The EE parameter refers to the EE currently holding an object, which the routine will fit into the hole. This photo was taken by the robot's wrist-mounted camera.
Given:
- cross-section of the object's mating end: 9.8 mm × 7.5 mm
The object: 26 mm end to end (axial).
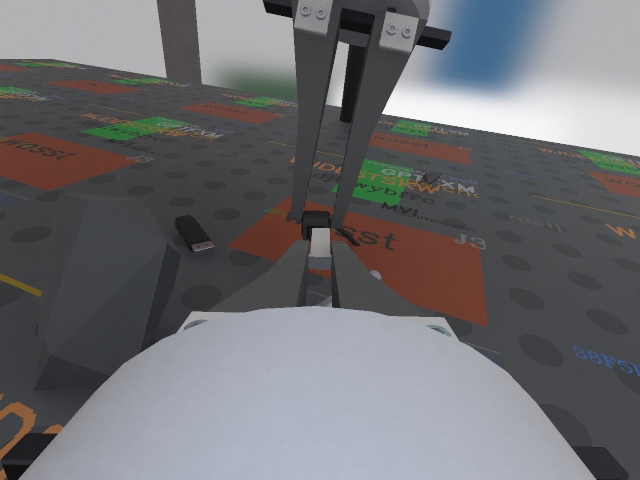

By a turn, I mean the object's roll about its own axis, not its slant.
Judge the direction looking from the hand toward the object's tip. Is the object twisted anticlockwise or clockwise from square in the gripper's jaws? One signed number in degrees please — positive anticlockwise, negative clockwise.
0
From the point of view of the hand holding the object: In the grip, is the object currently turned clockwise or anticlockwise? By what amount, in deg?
0°
